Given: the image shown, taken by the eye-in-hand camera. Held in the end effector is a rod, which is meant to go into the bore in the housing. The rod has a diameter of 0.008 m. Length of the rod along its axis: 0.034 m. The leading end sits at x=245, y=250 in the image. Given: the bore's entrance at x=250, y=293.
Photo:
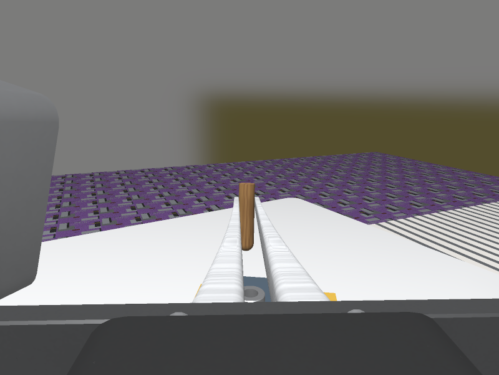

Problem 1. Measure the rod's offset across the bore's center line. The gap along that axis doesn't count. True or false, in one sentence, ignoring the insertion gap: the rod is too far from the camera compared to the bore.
True, it is too far from the camera.
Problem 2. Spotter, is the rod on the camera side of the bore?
No
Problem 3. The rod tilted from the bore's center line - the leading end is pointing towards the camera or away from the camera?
towards
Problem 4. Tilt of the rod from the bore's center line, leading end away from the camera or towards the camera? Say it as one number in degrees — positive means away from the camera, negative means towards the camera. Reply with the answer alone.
-8
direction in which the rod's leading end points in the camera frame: [-0.02, 0.99, 0.11]
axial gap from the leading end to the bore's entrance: 22.5 mm
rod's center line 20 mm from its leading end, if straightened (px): x=246, y=213
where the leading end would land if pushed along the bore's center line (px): x=245, y=290
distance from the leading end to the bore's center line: 3.8 mm
